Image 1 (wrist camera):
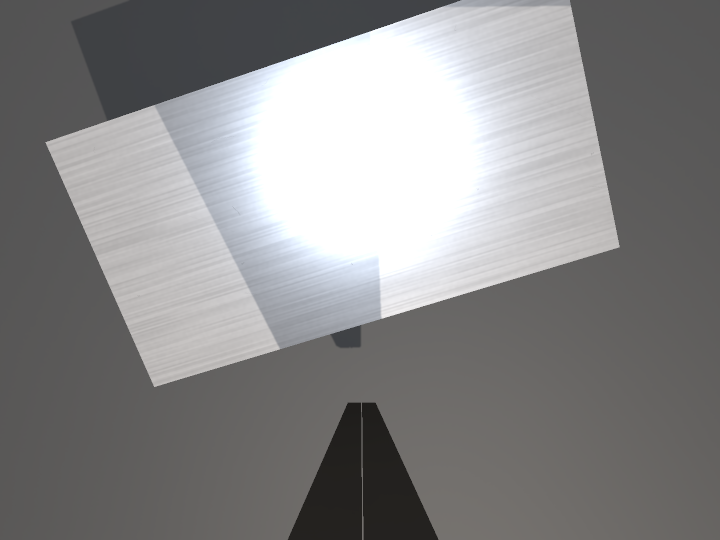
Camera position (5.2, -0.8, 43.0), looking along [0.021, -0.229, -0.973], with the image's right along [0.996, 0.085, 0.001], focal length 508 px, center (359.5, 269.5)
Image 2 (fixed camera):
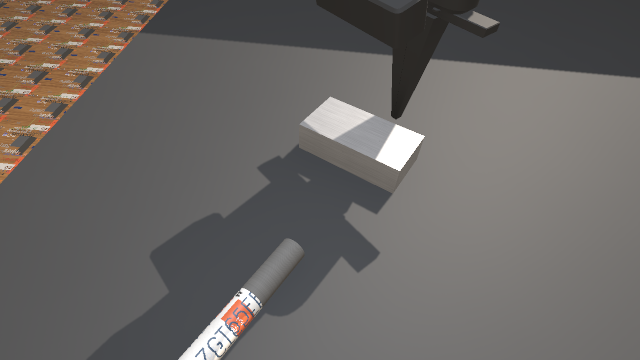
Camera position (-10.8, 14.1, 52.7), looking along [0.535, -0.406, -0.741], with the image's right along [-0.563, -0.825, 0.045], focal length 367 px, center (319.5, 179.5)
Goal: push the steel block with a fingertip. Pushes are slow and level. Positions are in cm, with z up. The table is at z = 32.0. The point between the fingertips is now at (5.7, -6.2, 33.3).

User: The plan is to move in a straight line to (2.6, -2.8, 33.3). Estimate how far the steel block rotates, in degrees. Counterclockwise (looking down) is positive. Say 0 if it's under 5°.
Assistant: -29
